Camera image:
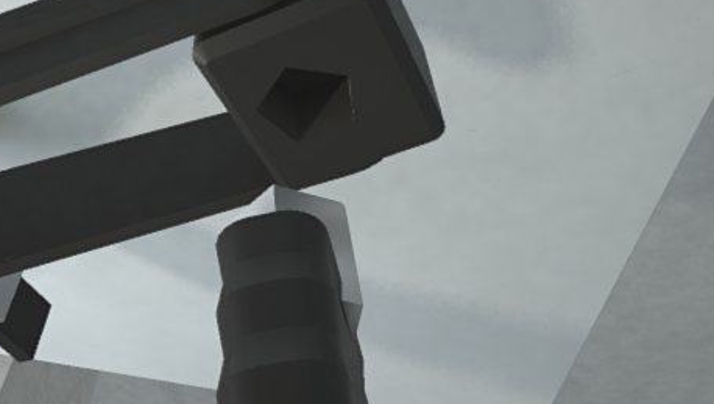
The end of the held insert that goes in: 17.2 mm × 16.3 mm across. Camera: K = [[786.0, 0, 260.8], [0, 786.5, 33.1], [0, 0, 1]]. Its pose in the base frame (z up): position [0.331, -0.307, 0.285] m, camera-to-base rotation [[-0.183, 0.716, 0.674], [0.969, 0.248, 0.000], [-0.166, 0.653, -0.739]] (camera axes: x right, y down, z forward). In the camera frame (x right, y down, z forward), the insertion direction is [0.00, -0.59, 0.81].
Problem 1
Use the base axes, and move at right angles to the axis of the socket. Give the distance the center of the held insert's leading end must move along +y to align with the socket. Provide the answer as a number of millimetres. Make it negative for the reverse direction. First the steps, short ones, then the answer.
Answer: Move right ≈ 4.3 mm, along [-0.25, 0.95, -0.17]
Move to the far side ≈ 3.9 mm, along [0.96, 0.26, 0.08]
y: 4.3 × 0.95 + 3.9 × 0.26 = 5.1 mm
Answer: +5.1

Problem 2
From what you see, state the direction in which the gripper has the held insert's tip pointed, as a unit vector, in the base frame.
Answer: [0.16, -0.19, -0.97]

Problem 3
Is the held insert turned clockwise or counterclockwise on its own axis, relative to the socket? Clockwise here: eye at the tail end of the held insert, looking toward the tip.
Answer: clockwise

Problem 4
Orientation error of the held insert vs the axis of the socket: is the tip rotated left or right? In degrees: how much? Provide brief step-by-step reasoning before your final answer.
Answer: Tip at [287, 226]
20 mm back along its center line: [300, 356]
If it were straight, that would be at [291, 359]
The difference has a component of 8.7 px right
At about 8.45 px/mm, that's 8.7 / 8.45 = 1.0 mm
Its tail end leans asin(1.0 / 20) = 3° that way, so its tip points left
Answer: 3 degrees left

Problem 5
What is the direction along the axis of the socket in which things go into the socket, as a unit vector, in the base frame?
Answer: [0.12, -0.15, -0.98]

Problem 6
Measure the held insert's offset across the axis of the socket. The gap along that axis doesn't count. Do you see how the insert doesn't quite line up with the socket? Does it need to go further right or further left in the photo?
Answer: It needs to go further right.

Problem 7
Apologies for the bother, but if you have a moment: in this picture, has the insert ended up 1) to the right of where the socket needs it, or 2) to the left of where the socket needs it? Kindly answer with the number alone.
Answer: 2

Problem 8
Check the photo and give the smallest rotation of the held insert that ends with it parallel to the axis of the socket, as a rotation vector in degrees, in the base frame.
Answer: [3, 2, 0]

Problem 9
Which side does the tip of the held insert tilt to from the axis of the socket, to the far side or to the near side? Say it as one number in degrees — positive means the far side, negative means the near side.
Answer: +1

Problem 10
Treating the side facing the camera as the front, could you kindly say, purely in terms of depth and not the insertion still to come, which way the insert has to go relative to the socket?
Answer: Toward the back

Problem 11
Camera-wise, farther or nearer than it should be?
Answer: Nearer

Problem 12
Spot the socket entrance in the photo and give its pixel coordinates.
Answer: [308, 104]

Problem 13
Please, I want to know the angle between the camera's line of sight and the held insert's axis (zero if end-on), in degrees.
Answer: 49

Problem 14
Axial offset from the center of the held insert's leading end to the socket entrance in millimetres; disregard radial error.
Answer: 29.8 mm

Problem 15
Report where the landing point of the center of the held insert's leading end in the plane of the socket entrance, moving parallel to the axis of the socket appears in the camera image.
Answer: [282, 88]

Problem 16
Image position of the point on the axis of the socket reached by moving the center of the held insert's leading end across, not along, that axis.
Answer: [318, 243]
